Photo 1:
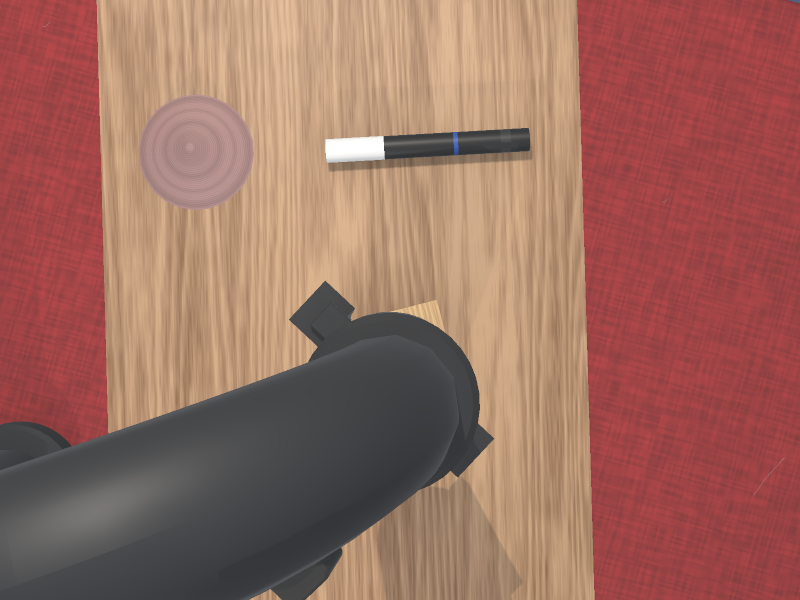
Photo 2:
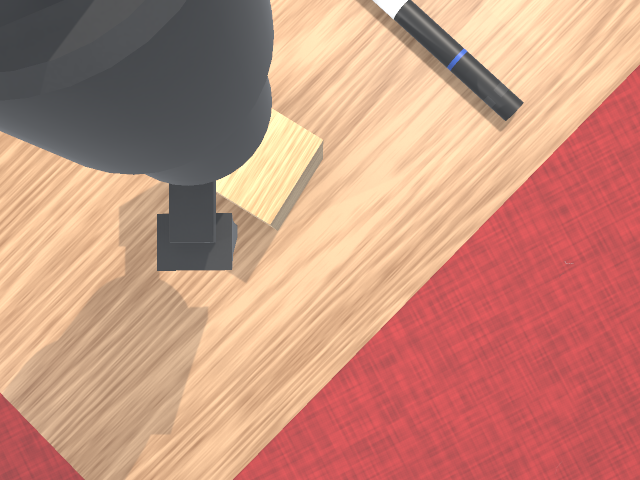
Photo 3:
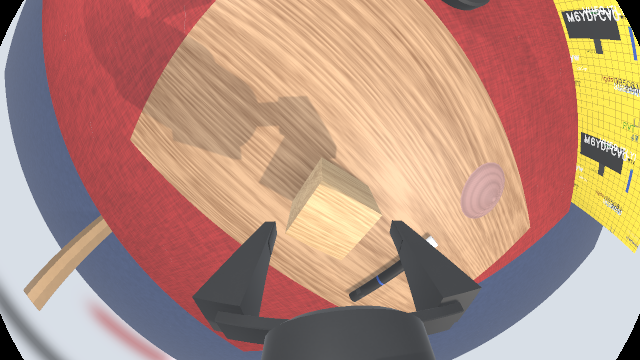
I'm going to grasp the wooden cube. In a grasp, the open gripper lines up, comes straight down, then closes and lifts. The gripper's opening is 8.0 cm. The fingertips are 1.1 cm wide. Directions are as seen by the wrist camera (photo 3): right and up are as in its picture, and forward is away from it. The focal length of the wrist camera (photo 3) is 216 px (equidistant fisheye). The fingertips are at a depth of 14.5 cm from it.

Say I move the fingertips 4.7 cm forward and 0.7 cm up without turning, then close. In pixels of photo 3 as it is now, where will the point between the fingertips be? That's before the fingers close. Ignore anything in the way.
(331, 208)

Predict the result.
It's held firmly, and lifts cleanly.
